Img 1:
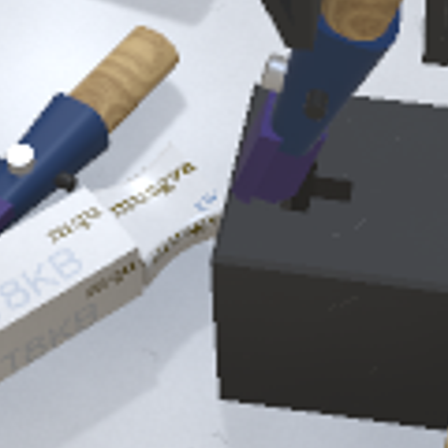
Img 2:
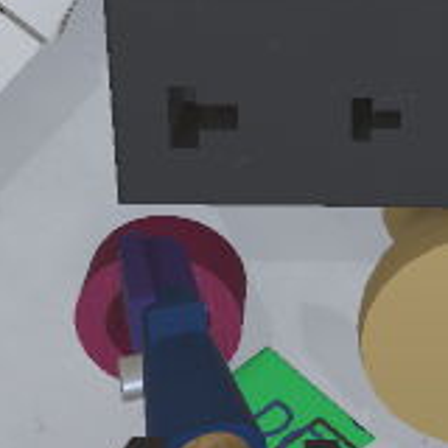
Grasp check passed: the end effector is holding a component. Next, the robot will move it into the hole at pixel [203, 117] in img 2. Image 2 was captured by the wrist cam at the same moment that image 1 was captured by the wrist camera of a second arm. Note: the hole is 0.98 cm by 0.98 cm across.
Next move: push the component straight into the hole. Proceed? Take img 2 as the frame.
No. Tilt the component's rear end 18° left and 6° away from the camera, pivoting on its leading end. Move the component 3.1 mm right and 13.5 mm towards the camera. Then push it straight in.
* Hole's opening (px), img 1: (318, 187)
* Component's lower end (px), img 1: (258, 194)
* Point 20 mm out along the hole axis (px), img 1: (318, 96)
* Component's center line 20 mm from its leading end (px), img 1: (304, 105)
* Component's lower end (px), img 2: (147, 242)
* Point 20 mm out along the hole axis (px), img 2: (183, 199)
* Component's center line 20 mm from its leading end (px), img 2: (174, 342)
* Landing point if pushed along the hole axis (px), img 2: (161, 191)
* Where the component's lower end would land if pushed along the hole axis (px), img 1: (260, 248)
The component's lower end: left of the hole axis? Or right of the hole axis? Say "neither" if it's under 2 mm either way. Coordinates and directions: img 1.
Left
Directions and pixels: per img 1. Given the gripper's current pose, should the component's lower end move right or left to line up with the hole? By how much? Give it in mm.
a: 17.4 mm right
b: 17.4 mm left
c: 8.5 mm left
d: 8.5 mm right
d
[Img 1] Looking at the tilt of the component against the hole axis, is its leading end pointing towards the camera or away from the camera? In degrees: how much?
2° away
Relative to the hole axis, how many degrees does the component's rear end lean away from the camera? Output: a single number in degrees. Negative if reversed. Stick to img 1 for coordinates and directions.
-2
